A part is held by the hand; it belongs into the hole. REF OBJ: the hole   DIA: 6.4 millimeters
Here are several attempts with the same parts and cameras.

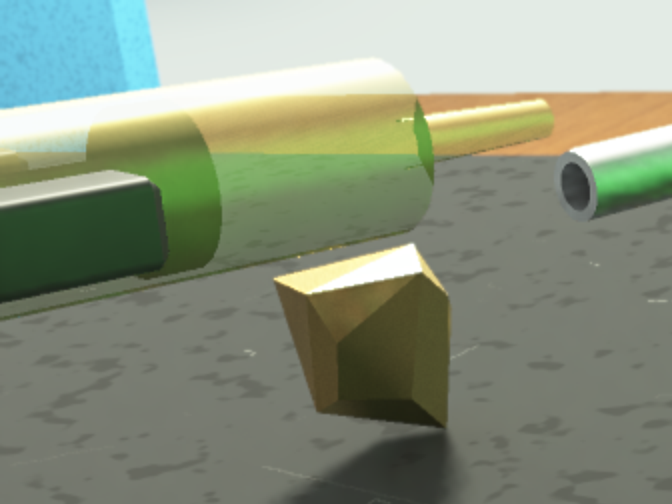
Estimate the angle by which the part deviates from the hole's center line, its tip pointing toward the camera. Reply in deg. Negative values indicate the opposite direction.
-4
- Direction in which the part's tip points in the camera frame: [0.74, -0.27, 0.61]
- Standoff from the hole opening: 5.0 mm

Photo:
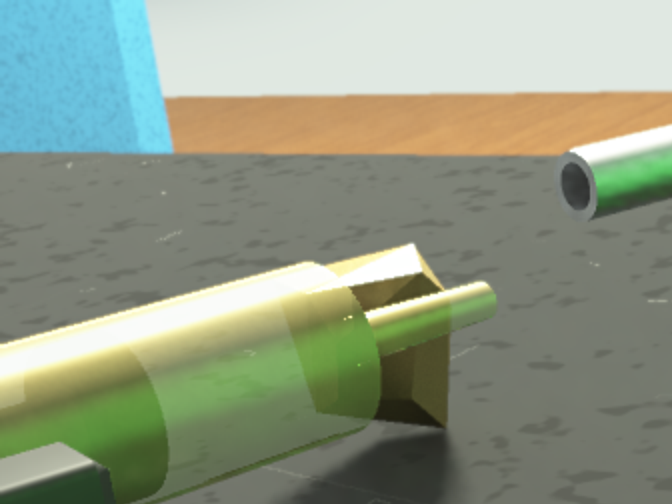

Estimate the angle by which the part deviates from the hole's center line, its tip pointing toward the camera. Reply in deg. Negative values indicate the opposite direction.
-7
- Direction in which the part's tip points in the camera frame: [0.70, -0.30, 0.64]
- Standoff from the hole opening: 18.7 mm

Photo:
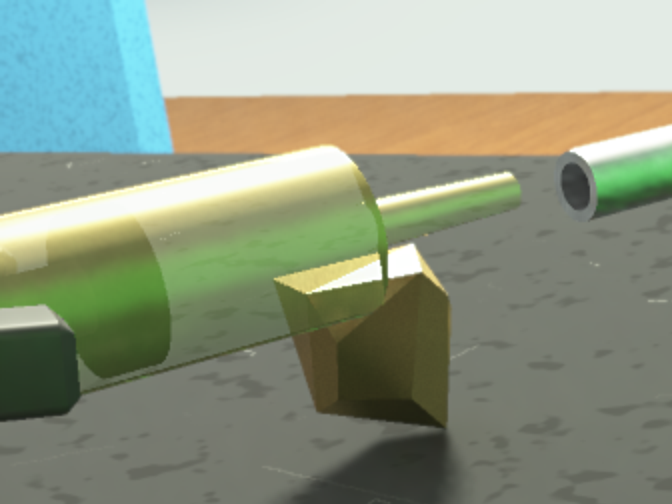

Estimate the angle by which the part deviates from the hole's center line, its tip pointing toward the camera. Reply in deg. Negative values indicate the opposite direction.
0
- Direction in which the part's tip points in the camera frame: [0.78, -0.29, 0.55]
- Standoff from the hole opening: 10.1 mm
